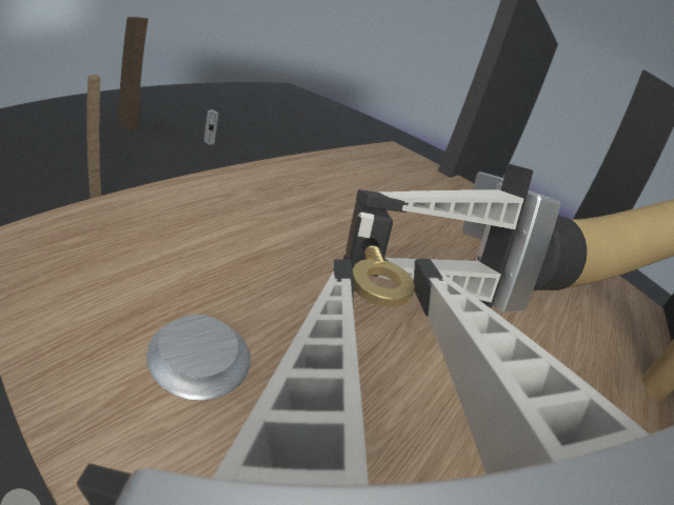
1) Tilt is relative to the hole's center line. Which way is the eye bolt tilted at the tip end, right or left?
Left
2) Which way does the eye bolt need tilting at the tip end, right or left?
Right
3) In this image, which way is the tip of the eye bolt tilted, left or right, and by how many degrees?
Left, 2.7 degrees
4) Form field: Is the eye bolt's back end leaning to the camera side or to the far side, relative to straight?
The back end leans 18.3° to the far side.
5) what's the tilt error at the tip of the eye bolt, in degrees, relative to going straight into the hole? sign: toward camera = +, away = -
+18.3°
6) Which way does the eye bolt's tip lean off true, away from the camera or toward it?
Toward
